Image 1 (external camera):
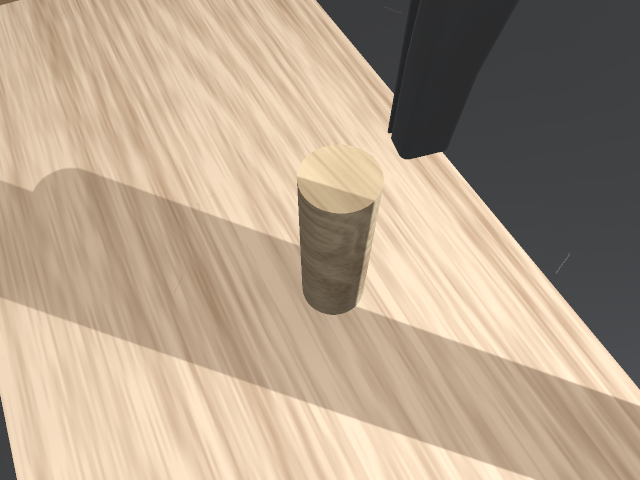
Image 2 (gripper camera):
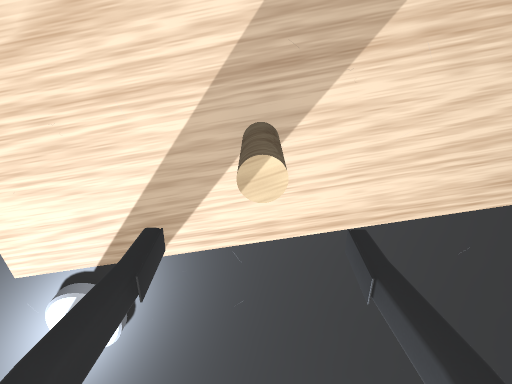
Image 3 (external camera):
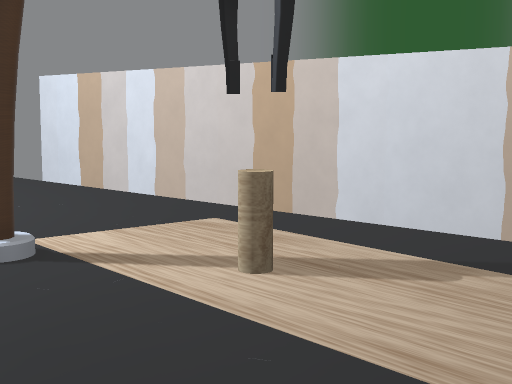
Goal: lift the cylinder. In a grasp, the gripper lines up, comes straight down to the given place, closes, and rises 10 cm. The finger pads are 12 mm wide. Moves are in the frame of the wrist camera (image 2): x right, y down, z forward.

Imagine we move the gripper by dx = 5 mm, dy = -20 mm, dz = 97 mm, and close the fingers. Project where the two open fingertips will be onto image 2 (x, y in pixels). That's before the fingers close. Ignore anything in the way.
[207, 194] and [317, 195]

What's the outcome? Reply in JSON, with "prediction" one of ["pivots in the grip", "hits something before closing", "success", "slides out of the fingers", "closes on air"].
{"prediction": "slides out of the fingers"}

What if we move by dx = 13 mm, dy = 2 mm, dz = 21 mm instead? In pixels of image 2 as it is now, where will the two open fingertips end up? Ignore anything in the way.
[199, 237] and [359, 238]

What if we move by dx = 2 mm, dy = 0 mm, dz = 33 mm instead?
[185, 230] and [334, 231]

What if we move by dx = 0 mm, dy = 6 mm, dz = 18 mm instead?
[174, 245] and [336, 247]

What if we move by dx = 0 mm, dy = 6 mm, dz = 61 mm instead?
[191, 233] and [320, 235]

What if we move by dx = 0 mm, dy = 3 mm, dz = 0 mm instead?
[164, 245] and [346, 247]

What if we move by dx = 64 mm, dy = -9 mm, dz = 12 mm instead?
[298, 217] and [466, 219]

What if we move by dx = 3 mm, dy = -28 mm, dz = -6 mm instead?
[166, 178] and [355, 179]

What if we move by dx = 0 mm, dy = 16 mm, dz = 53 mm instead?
[188, 252] and [322, 253]
